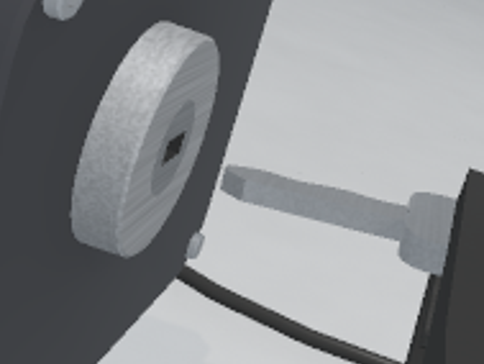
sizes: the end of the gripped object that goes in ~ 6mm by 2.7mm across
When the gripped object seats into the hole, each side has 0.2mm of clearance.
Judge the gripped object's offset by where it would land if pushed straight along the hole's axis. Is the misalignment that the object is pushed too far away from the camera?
Yes
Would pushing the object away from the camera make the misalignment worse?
Yes
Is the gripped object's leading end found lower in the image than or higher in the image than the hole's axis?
lower
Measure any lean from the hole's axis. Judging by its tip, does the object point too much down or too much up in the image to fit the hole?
down
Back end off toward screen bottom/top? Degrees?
Toward screen top, 5°
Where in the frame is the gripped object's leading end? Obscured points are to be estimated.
(224, 176)
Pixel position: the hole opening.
(173, 147)
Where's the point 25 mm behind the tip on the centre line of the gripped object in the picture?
(425, 228)
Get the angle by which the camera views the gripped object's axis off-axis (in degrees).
81°
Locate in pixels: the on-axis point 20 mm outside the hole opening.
(335, 204)
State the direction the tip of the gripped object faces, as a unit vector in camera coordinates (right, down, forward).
[-0.96, -0.26, -0.09]
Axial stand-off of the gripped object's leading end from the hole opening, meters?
0.006 m
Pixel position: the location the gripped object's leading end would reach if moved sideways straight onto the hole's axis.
(224, 165)
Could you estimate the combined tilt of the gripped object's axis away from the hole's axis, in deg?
5°
